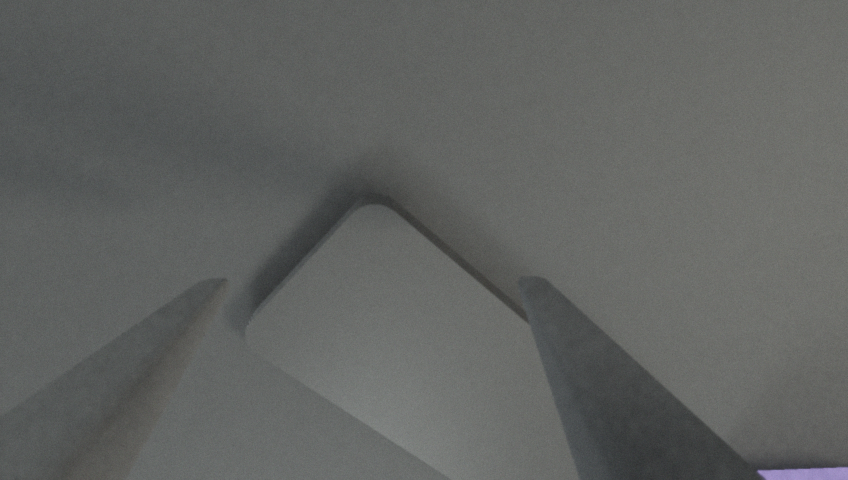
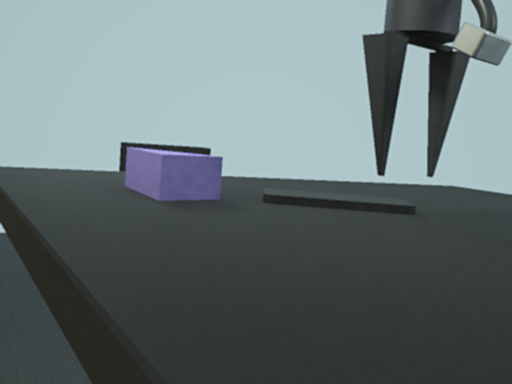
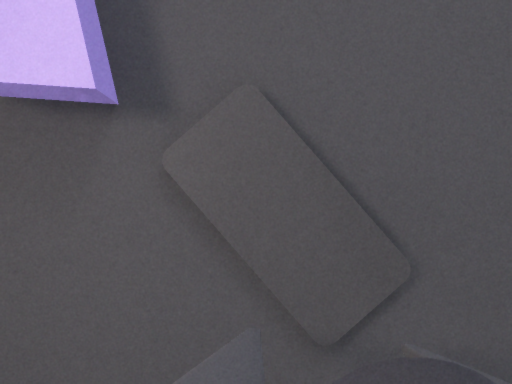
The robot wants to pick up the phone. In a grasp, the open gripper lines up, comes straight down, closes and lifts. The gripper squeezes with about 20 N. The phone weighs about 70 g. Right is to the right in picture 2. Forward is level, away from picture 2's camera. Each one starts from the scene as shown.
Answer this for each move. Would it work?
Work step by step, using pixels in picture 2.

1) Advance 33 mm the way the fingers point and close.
Open fingertips: (379, 212) and (424, 210)
Their height above the table: 2 mm
Way in: clear.
The fingers overlap it by 7 mm from their tips.
They meet a corner or a slope.
That's too steep for friction to hold.
Answer: No.

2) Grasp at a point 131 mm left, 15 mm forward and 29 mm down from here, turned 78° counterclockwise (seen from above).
Open fingertips: (247, 190) and (285, 199)
Their height above the table: 6 mm
Way in: clear.
The fingers overlap it by 3 mm from their tips.
They meet a corner or a slope.
That's too steep for friction to hold.
Answer: No.
